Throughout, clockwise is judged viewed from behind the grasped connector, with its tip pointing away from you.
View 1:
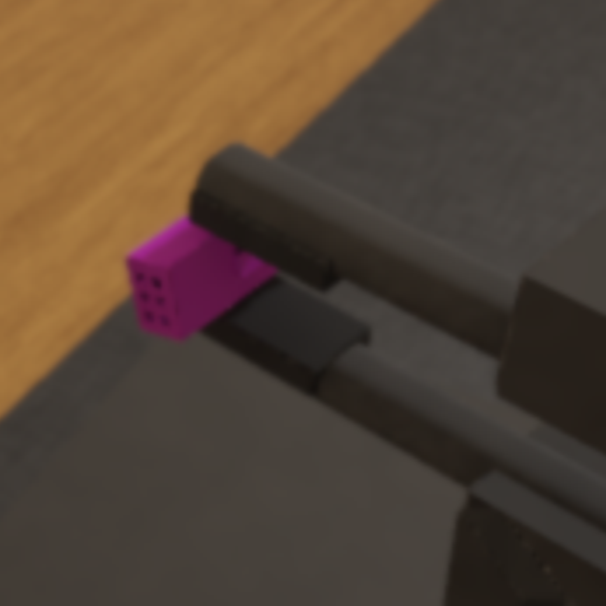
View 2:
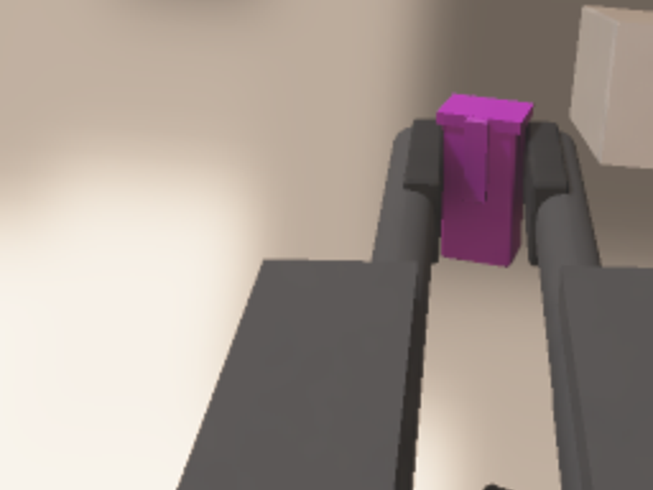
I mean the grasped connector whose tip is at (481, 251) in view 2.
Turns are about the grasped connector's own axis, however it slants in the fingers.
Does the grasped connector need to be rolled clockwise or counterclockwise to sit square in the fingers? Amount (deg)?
counterclockwise, 16°
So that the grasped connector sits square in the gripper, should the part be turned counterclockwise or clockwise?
counterclockwise
